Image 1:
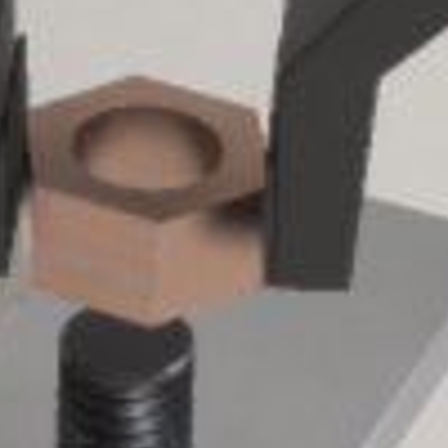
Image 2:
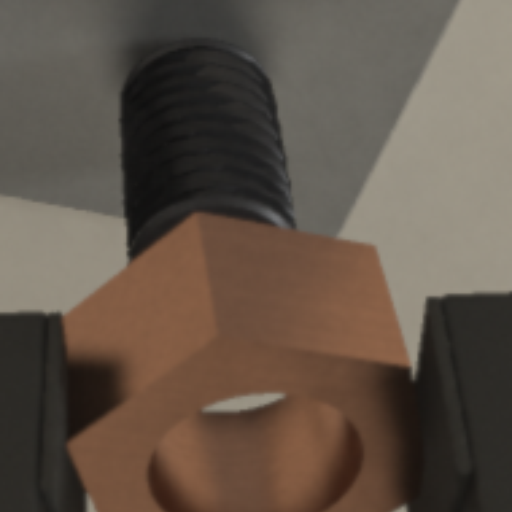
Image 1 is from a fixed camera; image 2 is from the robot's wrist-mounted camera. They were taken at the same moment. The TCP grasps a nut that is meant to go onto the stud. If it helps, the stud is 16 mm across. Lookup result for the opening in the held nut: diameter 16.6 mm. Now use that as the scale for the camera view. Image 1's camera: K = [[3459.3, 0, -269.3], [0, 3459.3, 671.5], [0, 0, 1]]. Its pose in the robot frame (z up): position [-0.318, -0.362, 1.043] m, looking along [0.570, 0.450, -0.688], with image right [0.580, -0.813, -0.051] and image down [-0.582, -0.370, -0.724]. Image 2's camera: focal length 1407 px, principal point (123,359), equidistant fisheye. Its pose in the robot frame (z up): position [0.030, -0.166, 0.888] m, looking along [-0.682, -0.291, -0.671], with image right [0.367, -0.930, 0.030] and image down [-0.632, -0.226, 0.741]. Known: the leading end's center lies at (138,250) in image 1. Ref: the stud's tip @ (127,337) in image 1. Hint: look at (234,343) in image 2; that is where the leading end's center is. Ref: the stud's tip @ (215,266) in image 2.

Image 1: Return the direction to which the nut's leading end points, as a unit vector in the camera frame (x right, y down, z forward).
[0.00, 0.75, 0.66]
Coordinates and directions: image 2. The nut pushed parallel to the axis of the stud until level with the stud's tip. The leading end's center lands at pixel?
(223,251)
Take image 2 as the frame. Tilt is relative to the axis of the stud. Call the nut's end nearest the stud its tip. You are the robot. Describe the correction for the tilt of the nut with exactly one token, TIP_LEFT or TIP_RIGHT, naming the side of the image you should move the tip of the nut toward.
TIP_RIGHT
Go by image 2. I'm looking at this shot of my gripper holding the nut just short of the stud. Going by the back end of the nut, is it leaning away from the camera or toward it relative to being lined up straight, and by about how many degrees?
Toward the camera, 2°
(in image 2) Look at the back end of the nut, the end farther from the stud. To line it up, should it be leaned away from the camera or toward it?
Away
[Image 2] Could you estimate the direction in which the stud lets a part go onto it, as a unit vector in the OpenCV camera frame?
[-0.03, -0.74, 0.67]
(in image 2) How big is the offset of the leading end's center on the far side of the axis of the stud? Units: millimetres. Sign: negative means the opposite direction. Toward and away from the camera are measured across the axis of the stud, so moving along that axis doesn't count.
-1.7
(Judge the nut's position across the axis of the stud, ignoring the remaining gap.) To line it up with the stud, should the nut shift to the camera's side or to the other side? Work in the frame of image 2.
the other side
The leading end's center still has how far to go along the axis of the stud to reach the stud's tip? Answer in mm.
10.9 mm
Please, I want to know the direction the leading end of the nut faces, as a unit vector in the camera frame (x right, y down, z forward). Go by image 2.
[-0.07, -0.71, 0.70]
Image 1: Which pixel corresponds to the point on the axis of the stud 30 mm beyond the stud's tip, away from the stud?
(134,116)
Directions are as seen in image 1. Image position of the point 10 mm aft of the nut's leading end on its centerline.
(145,174)
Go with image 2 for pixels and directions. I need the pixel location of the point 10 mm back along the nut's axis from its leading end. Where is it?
(250,433)
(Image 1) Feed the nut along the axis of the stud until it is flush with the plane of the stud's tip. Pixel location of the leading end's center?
(135,328)
